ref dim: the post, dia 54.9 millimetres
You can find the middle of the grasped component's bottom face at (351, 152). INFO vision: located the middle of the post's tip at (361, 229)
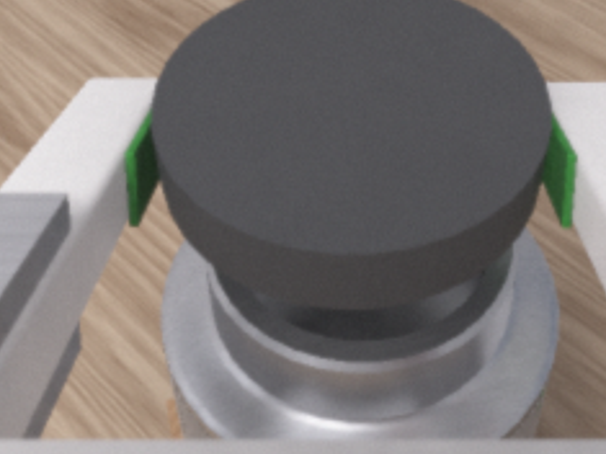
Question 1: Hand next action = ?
Move the grasped component 1.8 mm right and 2.5 mm farther from the camera. Then push it straight on.
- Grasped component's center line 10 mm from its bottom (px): (352, 106)
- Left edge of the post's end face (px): (210, 227)
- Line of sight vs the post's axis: 39°
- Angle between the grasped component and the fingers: 66°
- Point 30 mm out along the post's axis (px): (364, 104)
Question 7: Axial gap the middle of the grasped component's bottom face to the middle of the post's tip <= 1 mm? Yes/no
No
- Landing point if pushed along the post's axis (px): (351, 240)
